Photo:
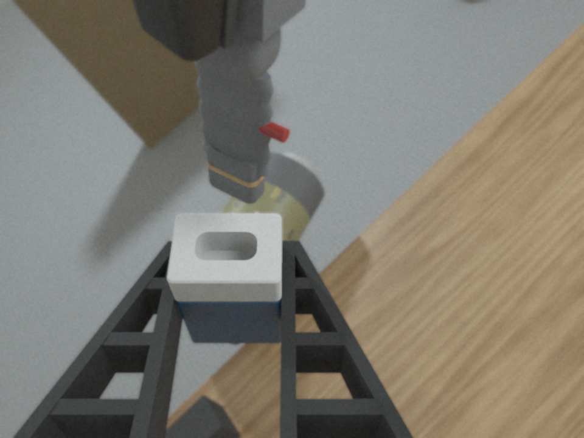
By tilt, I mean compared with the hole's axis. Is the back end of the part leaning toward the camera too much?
No

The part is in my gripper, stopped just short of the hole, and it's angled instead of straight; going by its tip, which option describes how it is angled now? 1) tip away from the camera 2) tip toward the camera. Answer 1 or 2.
2

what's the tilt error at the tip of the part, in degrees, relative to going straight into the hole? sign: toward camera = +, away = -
+5°

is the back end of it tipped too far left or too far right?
right

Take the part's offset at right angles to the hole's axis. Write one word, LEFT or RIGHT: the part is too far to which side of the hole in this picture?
RIGHT

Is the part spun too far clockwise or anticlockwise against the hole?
clockwise

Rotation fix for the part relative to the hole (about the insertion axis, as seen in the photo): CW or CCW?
CCW

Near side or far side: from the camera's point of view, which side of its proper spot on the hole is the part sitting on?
Far side

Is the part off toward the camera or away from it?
away
